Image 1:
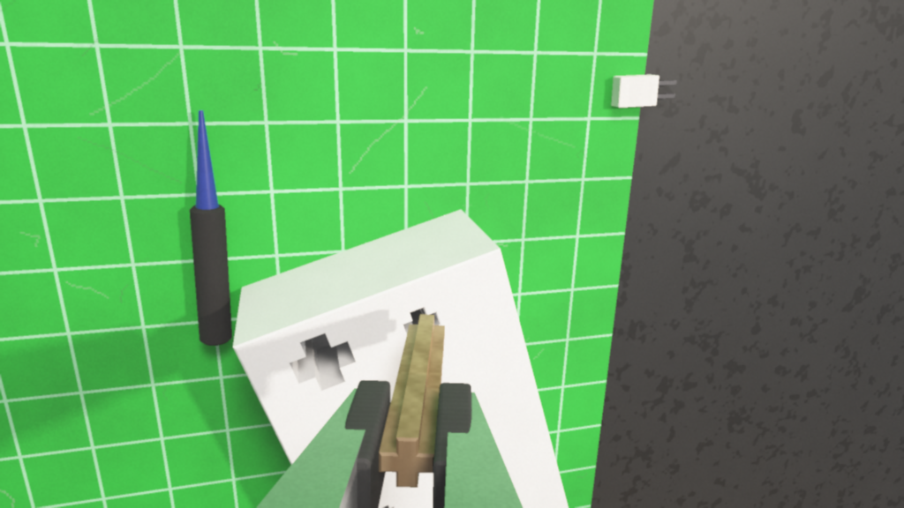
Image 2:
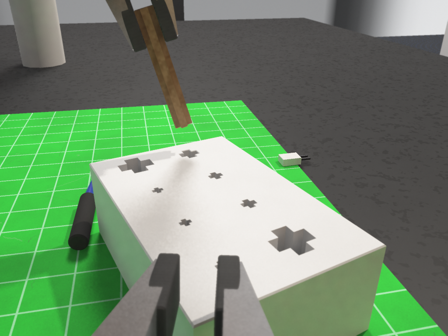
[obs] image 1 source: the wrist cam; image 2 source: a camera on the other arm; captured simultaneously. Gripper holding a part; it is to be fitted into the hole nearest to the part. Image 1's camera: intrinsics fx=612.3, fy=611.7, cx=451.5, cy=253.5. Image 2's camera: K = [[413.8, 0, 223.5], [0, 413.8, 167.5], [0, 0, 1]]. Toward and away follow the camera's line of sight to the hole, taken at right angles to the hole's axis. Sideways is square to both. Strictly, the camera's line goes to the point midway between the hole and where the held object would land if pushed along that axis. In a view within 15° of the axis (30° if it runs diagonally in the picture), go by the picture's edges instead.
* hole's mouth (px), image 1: [421, 325]
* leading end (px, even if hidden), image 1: [427, 330]
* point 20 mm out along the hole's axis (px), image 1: [436, 355]
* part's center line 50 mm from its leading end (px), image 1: [414, 415]
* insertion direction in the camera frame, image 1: [-0.25, -0.33, 0.91]
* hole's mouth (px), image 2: [189, 153]
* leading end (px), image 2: [183, 125]
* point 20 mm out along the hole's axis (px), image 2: [188, 122]
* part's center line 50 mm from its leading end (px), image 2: [155, 41]
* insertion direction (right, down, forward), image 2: [-0.01, 0.90, 0.44]
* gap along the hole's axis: 16.0 mm
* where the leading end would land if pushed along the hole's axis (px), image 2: [184, 149]
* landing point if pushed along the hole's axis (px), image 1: [416, 308]

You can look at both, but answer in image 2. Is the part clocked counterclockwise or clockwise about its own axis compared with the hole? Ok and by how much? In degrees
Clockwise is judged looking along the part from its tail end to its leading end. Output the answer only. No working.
clockwise, 18 degrees

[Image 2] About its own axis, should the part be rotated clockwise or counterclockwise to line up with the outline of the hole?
counterclockwise

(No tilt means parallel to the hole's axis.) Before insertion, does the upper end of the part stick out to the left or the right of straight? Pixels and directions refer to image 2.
left

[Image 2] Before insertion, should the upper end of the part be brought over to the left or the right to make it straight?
right

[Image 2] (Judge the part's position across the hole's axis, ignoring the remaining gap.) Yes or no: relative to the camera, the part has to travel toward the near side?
Yes

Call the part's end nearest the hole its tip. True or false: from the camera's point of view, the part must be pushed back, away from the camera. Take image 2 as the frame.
False

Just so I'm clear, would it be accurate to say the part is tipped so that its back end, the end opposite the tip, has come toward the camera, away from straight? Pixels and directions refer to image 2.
No

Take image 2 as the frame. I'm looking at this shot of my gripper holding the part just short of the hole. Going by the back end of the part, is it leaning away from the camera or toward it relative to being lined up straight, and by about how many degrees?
Away from the camera, 4°

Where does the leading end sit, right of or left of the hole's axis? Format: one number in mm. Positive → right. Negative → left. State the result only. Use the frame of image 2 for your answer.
-2.6
